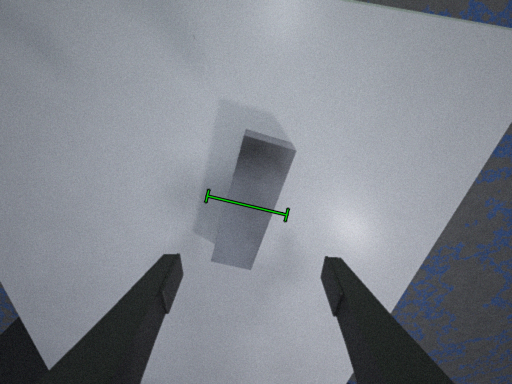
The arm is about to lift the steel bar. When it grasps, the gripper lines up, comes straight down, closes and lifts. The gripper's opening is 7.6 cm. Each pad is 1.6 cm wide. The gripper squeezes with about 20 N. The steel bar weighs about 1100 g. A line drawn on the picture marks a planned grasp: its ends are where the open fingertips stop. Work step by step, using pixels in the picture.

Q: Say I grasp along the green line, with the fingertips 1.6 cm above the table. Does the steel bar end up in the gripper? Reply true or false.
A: Open fingertips: [207, 196] and [286, 214]
Way in: clear.
The fingers overlap it by 0.9 cm from their tips.
Width at the pads: 4.2 cm
Once gripped, the pads press on it head-on.
Weight: about 1100 g
Center of mass: [248, 206], 0.2 cm horizontally from the middle of where it's gripped
The pads can hold that.
Answer: true
